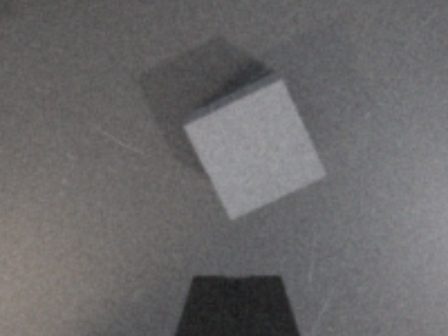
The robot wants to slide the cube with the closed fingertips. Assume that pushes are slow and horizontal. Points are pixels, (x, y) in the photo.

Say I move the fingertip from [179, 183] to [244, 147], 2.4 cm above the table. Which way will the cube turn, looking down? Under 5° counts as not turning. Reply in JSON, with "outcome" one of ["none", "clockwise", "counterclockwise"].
{"outcome": "none"}
